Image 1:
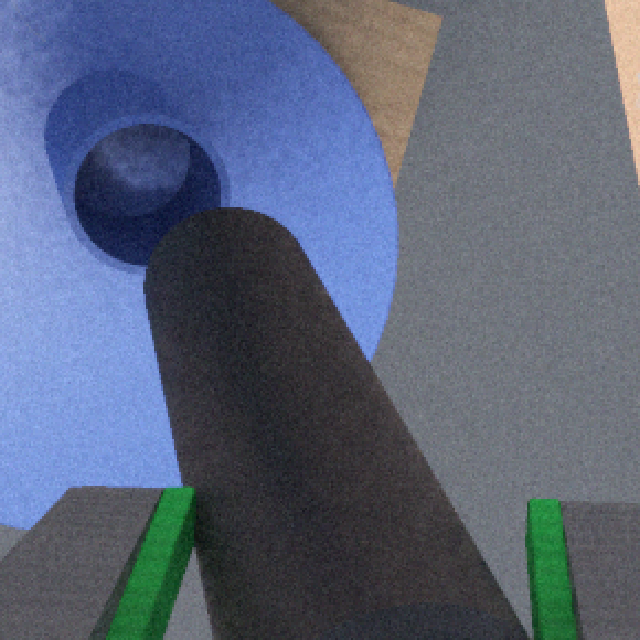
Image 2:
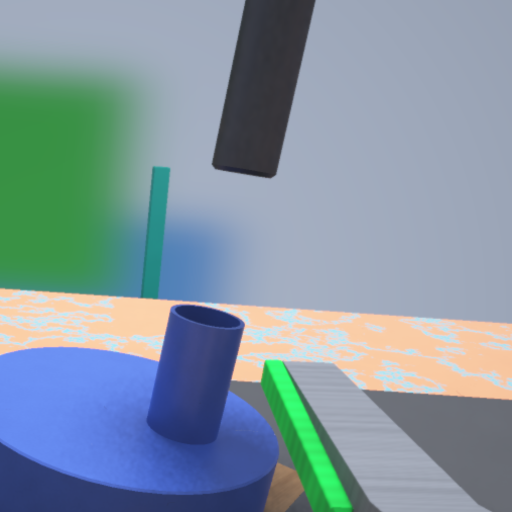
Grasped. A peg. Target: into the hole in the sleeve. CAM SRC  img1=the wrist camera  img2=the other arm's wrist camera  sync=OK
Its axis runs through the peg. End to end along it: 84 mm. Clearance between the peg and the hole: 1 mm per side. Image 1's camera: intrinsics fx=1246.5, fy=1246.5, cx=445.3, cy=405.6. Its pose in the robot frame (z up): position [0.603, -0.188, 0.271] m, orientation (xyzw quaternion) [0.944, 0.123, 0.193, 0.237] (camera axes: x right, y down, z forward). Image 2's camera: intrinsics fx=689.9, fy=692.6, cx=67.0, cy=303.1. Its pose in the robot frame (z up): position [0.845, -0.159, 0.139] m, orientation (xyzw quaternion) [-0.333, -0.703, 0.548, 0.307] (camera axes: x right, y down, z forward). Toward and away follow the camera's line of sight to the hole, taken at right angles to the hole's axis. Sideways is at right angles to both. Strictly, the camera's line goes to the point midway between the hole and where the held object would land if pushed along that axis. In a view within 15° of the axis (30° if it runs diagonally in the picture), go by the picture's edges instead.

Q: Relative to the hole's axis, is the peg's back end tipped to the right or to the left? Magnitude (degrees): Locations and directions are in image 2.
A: 1° left
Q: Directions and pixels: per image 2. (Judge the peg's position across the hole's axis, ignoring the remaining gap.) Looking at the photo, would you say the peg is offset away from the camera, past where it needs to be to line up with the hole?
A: No
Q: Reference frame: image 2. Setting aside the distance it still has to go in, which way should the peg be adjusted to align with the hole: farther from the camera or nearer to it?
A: Farther
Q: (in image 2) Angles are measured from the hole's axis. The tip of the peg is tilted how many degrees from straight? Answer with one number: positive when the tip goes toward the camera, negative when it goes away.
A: +4°
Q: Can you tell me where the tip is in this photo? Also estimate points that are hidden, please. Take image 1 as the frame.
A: [227, 284]
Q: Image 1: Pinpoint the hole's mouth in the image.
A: [149, 196]
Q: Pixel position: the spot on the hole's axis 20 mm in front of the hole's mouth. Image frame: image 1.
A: [169, 232]
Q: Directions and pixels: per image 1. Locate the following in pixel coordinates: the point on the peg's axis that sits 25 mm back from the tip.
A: [259, 367]
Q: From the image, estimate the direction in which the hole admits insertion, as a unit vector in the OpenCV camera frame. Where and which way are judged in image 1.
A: [-0.34, -0.39, 0.85]
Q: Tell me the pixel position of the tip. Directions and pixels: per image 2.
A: [242, 173]
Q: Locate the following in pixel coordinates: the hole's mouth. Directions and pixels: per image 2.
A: [207, 316]
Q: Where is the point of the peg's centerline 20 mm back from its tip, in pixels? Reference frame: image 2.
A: [257, 106]
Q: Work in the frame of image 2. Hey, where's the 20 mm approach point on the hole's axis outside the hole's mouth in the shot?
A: [221, 257]
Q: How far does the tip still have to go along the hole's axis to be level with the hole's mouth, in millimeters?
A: 46.9 mm
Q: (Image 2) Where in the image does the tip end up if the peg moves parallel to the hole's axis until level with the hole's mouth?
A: [208, 318]
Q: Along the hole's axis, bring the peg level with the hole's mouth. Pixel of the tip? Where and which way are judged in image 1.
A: [167, 189]
